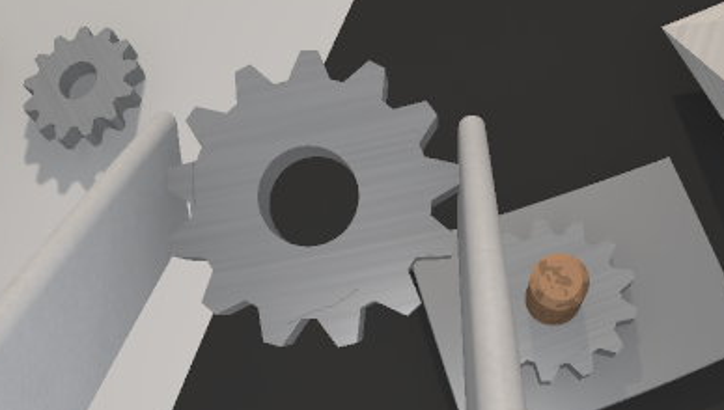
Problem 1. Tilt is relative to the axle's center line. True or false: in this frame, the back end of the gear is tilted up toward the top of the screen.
False
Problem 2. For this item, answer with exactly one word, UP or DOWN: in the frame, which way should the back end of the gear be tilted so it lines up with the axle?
UP
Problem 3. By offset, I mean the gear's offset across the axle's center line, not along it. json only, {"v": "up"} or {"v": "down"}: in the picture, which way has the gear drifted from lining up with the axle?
{"v": "down"}
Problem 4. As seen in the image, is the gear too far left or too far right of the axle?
Too far left
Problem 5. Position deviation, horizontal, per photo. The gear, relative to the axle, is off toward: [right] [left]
Left
